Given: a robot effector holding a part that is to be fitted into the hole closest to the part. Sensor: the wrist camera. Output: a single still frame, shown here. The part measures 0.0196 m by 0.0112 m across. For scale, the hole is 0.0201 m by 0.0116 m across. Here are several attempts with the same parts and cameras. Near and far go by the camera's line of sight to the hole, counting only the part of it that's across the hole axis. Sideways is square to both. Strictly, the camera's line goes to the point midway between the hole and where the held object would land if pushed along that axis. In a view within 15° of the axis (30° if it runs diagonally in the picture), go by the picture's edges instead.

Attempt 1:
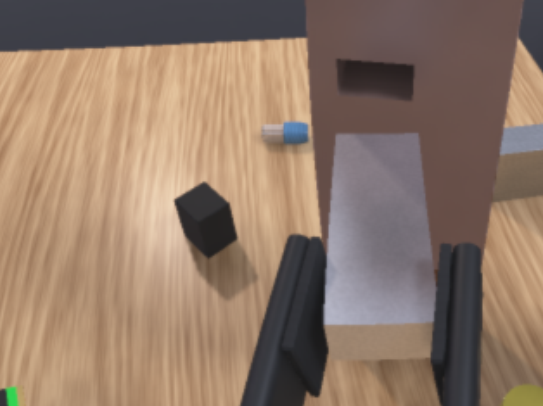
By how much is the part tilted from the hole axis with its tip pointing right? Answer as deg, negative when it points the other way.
-4.9
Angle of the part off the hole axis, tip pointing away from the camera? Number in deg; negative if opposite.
4.9

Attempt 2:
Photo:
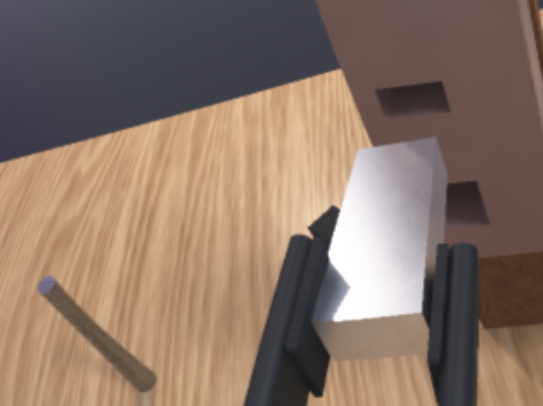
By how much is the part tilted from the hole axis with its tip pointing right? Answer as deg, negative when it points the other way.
-0.3
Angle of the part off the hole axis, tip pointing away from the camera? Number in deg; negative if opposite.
11.2

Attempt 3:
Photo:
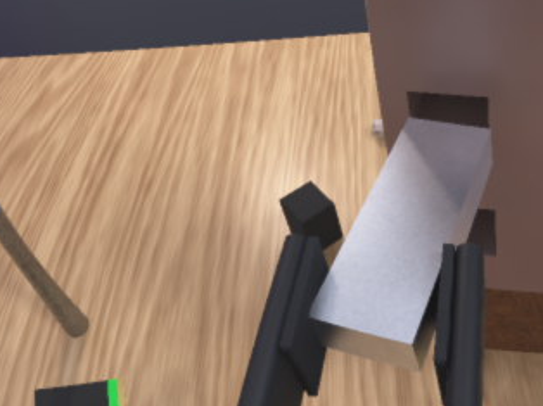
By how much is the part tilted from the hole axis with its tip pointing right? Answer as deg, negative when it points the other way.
6.4
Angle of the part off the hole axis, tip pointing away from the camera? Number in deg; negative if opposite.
-1.8

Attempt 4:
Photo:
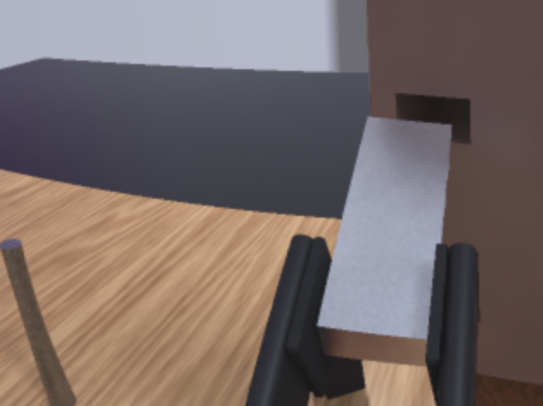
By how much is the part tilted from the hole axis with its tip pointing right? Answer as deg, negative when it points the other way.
-15.3
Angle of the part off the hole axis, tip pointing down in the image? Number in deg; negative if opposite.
-25.0

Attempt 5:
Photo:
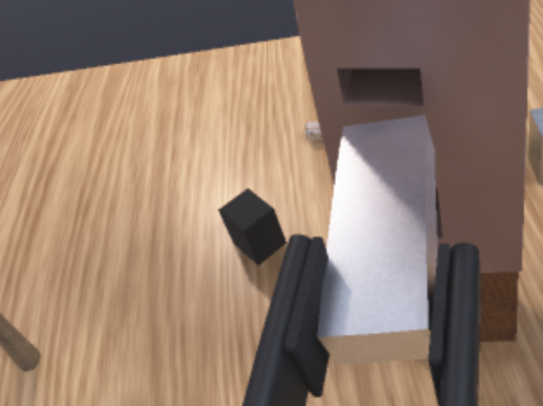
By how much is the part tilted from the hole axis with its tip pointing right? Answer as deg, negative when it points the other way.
-3.4

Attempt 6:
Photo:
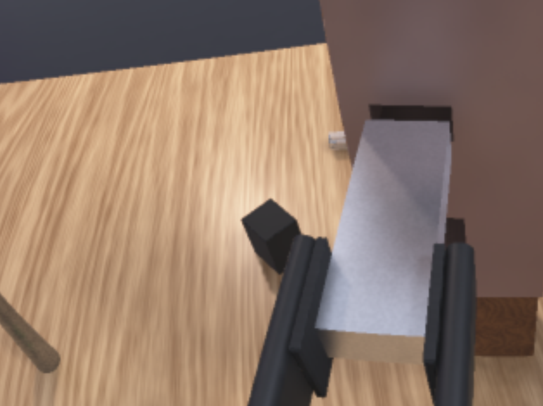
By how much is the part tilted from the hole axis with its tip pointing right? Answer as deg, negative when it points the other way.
0.0
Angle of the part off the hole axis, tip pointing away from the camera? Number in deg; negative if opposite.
0.0

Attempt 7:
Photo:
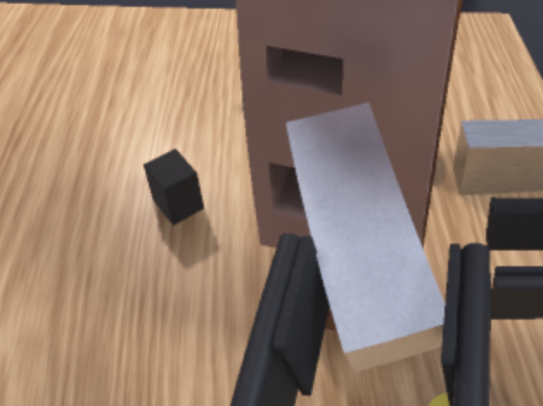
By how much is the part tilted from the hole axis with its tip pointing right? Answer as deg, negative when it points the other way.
-24.5

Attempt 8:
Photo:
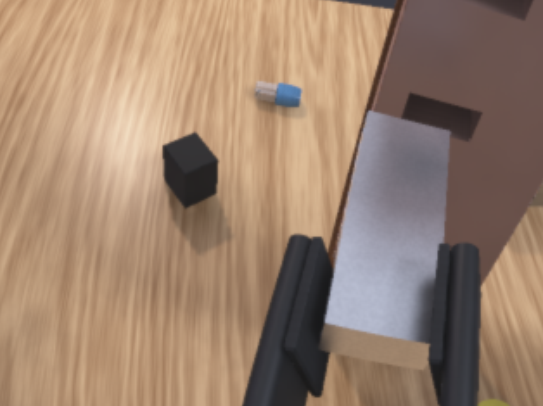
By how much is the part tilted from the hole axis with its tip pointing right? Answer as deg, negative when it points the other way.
-1.4
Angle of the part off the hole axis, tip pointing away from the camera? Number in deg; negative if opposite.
-0.2
